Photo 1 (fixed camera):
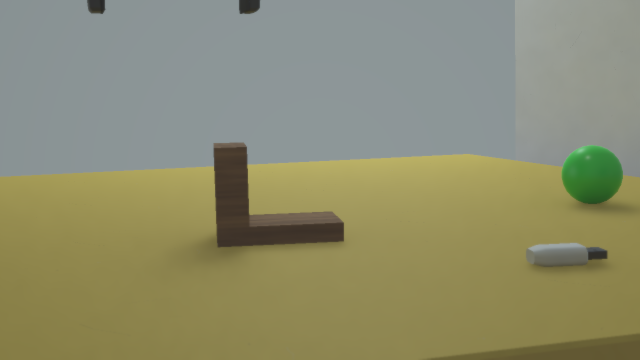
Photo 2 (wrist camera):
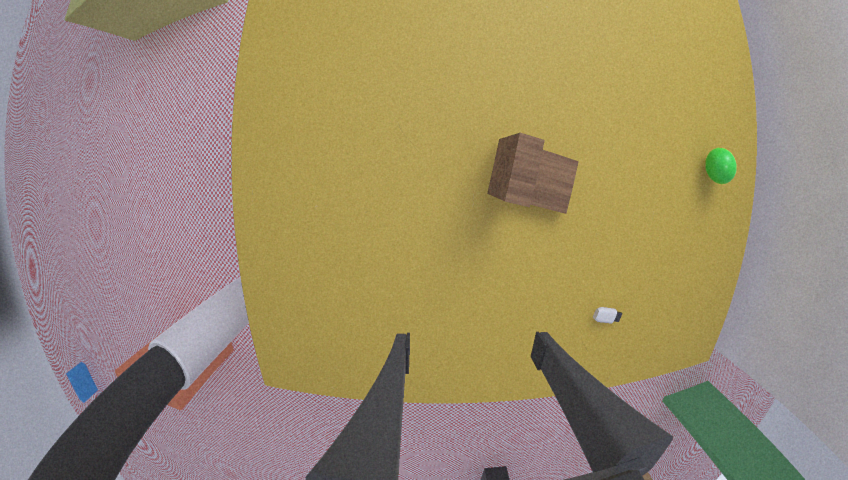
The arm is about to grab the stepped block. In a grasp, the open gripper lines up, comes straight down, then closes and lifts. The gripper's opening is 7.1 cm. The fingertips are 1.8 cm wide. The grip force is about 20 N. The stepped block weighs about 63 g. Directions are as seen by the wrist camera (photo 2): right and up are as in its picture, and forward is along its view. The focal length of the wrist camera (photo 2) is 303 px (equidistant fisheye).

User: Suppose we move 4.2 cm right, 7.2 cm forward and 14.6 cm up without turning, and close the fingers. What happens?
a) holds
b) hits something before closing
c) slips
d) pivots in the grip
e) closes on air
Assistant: a

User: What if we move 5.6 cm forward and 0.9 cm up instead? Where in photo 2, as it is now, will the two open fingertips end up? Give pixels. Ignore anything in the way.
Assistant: (413, 307) and (508, 308)

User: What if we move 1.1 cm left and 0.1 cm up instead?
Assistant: (389, 344) and (514, 344)

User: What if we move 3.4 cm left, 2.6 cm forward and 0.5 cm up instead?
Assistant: (358, 323) and (469, 326)

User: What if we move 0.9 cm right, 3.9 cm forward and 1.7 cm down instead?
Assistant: (426, 349) and (525, 347)

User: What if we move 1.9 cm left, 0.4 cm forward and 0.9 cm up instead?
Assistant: (376, 327) and (501, 329)

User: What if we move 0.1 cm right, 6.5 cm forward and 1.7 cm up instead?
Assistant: (414, 295) and (506, 296)

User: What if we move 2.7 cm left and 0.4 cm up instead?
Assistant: (360, 337) and (488, 340)

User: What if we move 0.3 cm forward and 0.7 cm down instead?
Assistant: (410, 355) and (530, 353)
